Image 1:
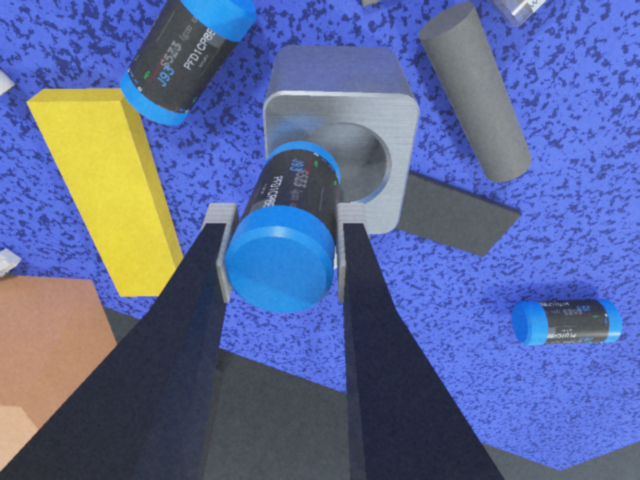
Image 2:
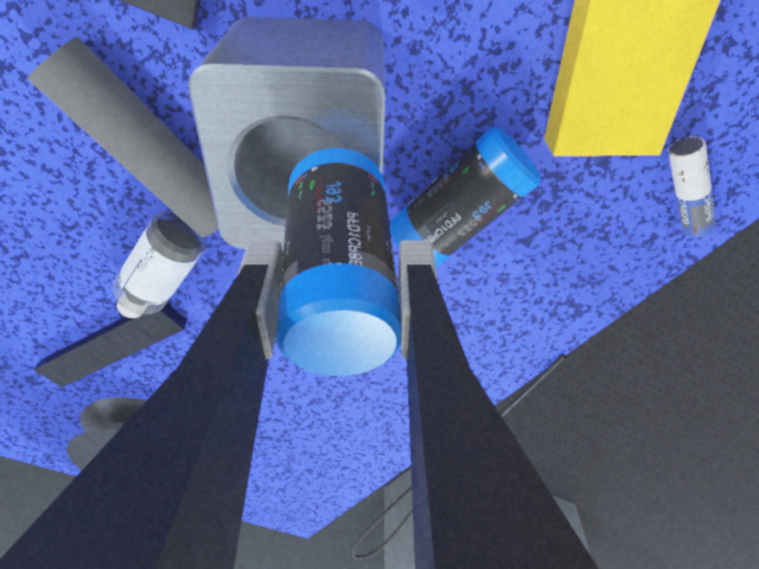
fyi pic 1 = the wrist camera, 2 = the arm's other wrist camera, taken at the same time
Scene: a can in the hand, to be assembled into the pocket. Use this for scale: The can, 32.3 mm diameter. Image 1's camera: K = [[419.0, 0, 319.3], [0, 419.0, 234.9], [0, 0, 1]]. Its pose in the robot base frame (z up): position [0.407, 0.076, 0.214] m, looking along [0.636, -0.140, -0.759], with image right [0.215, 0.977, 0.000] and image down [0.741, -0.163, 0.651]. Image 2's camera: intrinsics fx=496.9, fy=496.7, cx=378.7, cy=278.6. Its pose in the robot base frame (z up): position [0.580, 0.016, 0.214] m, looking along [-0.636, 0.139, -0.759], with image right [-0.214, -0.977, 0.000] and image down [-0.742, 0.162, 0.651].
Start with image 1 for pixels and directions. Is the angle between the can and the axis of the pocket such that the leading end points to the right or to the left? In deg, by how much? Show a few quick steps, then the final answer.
Leading end at (301, 175)
50 mm back along its center line: (285, 244)
If it were straight, that would be at (296, 258)
The difference has a component of 10.6 px to the left
At about 3.07 px/mm, that's 10.6 / 3.07 = 3.5 mm
Its tail end leans asin(3.5 / 50) = 4° that way, so its leading end points to the right
Final answer: 4° right
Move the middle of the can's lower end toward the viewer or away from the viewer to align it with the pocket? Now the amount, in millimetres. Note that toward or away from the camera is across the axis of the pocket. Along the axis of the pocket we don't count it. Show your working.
Image 1: leading end at (301, 175), pocket at (340, 169)
Image 2: leading end at (337, 185), pocket at (290, 176)
Let g be the gap along the axis, d the offset away from image 1's camera, and s the offset to the right in image 1
s ≈ -16.7 mm
In image 1 it looks 1.4 mm out along the axis: 0.53 g + 0.85 d + 0.07 s = 1.4
In image 2 it looks -1.6 mm out along the axis: 0.51 g - 0.81 d + 0.3 s = -1.6
Solving: g = 5.8 mm, d = -0.6 mm
Final answer: 0.6 mm away
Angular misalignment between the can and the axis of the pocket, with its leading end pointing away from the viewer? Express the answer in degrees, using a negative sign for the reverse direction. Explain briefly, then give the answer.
If it were straight, the can would be seen about 33° from end-on
It's seen about 27° from end-on
Its tail end leans 33 - 27 = 6° toward the viewer, so its leading end points away from the viewer
Final answer: 6
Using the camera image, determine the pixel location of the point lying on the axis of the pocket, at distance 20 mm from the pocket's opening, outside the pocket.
(342, 196)
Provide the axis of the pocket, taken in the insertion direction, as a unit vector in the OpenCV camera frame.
[0.00, -0.65, 0.76]
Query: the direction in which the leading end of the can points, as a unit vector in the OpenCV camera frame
[0.07, -0.56, 0.83]
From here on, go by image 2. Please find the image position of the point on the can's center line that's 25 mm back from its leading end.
(338, 234)
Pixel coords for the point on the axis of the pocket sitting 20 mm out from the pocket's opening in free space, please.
(282, 207)
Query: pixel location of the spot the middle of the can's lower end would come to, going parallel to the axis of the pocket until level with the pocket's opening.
(338, 177)
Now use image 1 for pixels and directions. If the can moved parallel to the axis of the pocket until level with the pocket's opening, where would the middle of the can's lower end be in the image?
(302, 168)
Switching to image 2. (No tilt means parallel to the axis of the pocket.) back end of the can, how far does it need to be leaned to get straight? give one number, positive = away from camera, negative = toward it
-6°
